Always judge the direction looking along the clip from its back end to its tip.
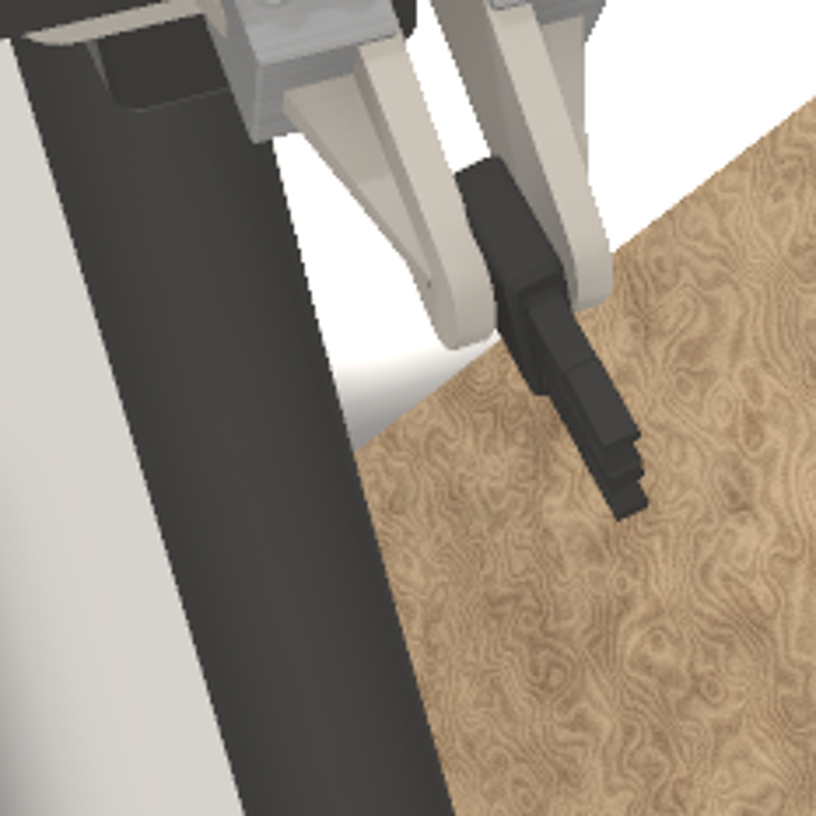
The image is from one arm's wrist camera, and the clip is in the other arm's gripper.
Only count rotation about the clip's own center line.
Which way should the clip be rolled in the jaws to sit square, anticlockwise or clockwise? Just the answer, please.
anticlockwise

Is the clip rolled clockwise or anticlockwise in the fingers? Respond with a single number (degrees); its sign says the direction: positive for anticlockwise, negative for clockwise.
-14
